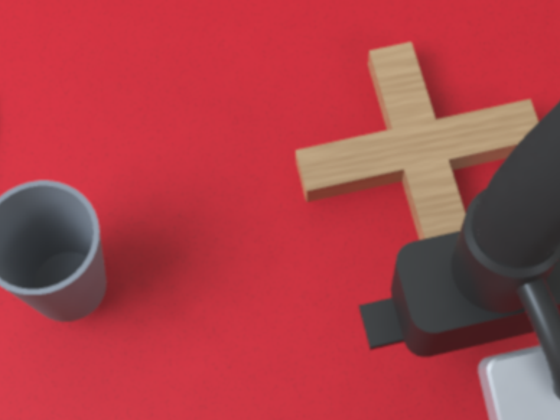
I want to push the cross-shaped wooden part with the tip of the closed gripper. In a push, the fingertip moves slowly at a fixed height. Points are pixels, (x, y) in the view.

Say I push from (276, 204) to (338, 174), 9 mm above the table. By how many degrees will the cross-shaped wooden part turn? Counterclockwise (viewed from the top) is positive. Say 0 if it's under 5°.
0
